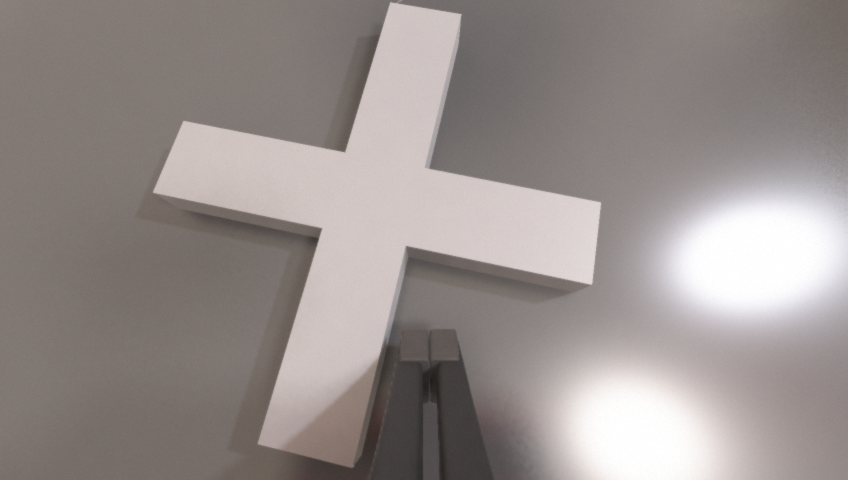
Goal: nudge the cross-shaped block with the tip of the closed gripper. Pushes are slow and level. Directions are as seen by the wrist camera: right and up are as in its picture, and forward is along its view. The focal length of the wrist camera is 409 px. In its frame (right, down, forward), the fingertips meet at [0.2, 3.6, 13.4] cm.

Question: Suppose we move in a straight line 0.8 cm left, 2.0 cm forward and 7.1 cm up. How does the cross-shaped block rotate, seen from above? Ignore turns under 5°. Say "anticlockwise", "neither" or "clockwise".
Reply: anticlockwise
